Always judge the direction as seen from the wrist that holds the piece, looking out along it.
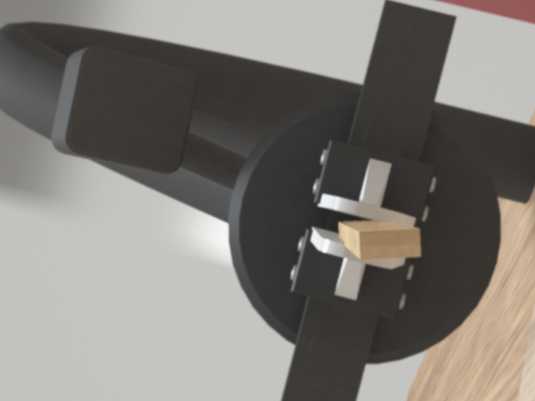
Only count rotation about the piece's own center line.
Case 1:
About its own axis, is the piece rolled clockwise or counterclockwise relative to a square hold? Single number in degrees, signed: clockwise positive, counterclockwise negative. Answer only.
17
